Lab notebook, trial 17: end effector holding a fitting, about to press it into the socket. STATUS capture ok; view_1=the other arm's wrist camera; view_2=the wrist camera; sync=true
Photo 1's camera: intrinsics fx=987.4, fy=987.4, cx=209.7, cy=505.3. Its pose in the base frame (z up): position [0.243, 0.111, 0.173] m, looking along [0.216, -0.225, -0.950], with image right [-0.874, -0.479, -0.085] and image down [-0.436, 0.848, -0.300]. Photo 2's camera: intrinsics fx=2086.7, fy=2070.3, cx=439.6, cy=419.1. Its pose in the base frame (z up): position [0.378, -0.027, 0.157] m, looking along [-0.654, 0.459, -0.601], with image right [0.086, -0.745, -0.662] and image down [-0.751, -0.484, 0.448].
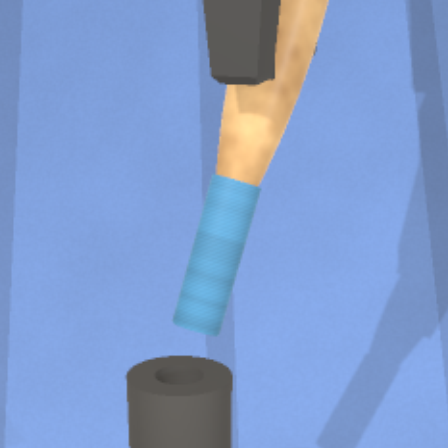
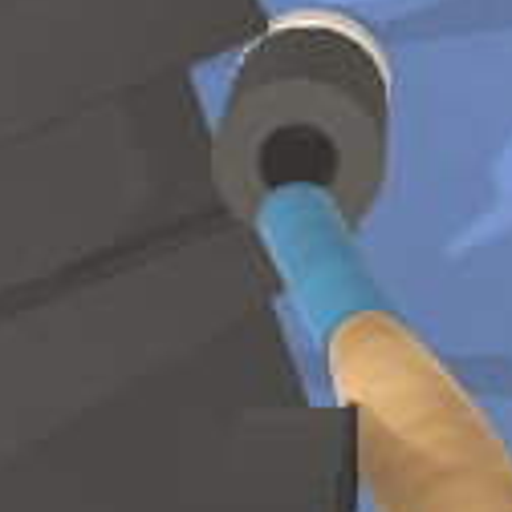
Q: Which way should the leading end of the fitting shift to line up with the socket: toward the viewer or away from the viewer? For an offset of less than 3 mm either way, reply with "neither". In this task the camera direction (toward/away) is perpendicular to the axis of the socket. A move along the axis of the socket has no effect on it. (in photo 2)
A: neither
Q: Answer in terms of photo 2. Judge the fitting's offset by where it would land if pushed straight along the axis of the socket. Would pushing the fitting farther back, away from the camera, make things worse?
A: Yes
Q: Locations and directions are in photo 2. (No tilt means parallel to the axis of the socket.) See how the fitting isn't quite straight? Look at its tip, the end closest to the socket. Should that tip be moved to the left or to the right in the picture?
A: Right
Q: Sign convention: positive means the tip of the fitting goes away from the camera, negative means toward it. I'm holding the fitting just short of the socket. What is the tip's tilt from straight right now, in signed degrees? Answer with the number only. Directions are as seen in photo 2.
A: -7.0
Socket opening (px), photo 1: [179, 375]
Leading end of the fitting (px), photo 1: [195, 329]
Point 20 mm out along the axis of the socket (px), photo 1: [177, 221]
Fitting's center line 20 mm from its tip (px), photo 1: [239, 170]
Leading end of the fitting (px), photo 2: [295, 216]
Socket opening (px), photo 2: [298, 162]
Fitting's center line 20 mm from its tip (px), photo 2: [370, 352]
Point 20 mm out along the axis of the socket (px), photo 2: [282, 249]
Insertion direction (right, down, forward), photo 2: [0.00, -0.43, 0.90]
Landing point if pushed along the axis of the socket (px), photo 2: [300, 188]
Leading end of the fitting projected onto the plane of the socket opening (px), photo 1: [195, 376]
